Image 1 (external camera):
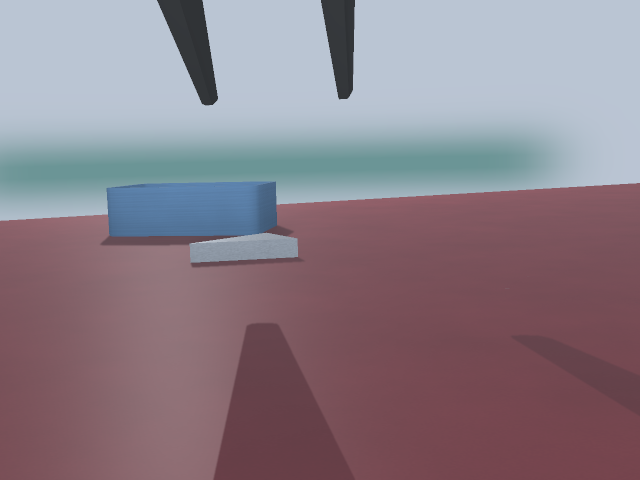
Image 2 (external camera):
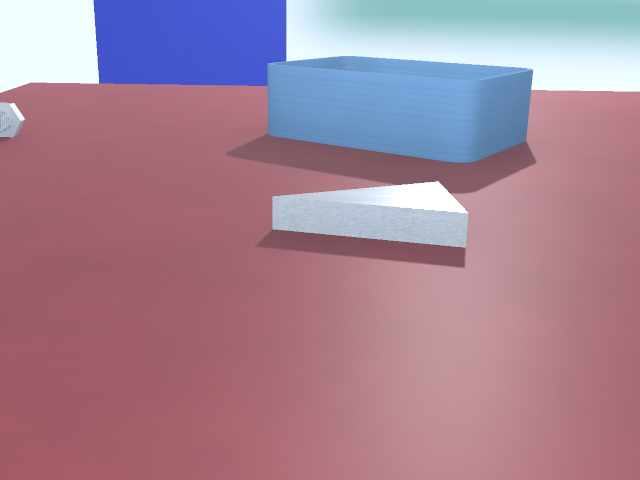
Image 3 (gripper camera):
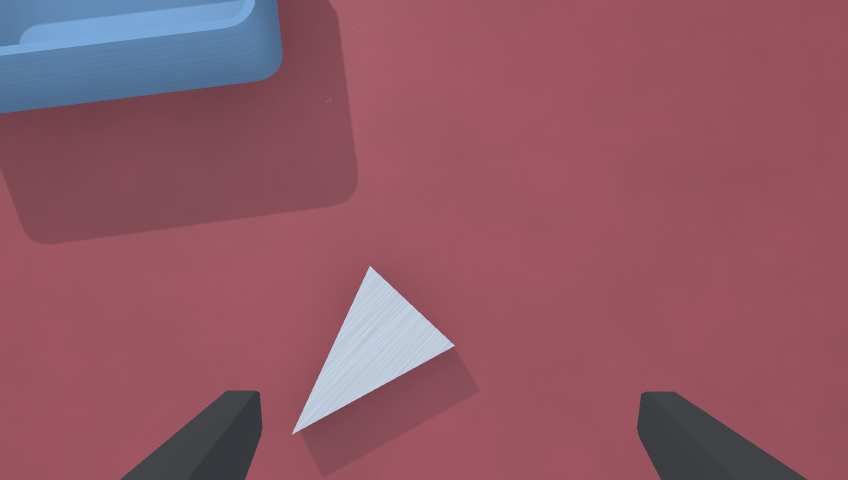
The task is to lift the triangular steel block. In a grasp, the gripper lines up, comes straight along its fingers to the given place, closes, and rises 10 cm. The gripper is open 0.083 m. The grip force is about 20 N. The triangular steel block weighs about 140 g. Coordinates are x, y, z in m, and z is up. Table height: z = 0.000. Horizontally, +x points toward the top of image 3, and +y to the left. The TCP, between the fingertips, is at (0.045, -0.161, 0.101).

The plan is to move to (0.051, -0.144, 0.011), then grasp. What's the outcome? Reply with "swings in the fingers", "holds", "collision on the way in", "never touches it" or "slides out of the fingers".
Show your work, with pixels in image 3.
Open fingertips: (282, 363) and (498, 364)
Their height above the table: 0.011 m
Way in: clear.
The fingers overlap it by 0.004 m from their tips.
They meet a corner or a slope.
That's too steep for friction to hold.
Answer: slides out of the fingers

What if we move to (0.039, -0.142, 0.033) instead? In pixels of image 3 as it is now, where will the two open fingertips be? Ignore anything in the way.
(258, 401) and (502, 401)

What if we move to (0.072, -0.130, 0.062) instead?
(199, 298) and (477, 300)

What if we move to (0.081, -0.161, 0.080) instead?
(290, 259) and (597, 261)
